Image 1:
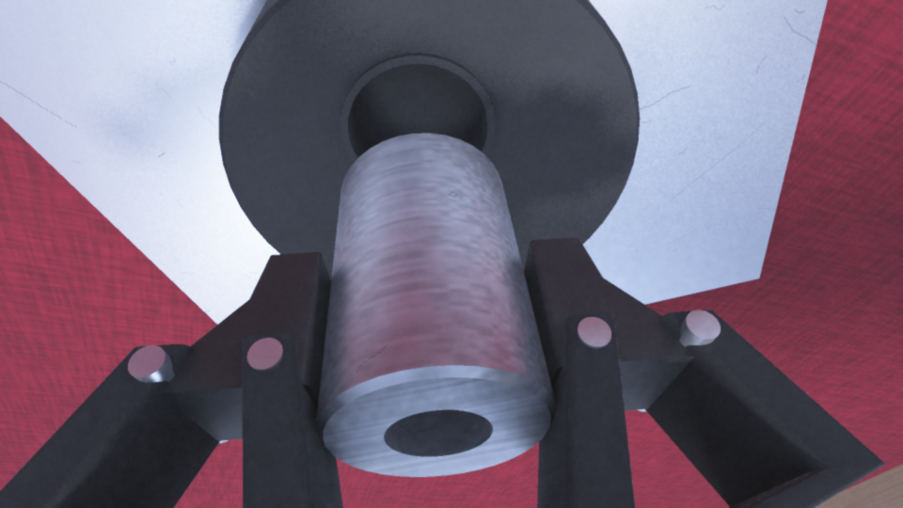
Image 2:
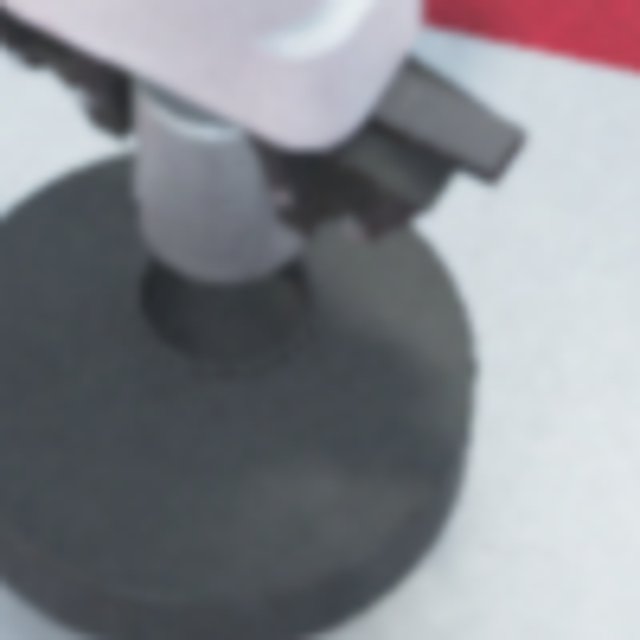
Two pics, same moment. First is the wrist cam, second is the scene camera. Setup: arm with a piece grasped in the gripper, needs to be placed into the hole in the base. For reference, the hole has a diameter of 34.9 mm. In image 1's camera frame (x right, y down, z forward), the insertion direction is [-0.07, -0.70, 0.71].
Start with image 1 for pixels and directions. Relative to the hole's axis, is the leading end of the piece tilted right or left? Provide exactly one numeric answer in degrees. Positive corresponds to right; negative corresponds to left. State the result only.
-1

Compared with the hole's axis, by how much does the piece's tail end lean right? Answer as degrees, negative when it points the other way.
+1

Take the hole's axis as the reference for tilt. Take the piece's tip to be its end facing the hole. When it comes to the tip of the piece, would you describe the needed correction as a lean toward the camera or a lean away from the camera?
Away

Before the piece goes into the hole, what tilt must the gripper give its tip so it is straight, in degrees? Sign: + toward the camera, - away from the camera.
-2°
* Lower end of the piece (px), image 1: [423, 202]
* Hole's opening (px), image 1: [418, 131]
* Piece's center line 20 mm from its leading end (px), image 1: [427, 275]
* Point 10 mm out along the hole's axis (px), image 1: [419, 154]
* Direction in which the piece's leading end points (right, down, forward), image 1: [-0.08, -0.73, 0.68]
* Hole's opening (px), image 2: [225, 293]
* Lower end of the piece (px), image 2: [226, 209]
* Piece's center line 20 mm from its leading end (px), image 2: [224, 151]
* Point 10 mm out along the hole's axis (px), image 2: [225, 264]
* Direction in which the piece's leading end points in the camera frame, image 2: [0.04, 0.53, 0.85]
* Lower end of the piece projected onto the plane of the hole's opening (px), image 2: [226, 292]
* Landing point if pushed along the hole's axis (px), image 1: [419, 130]

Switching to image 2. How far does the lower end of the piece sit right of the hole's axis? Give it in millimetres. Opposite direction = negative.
+0.3
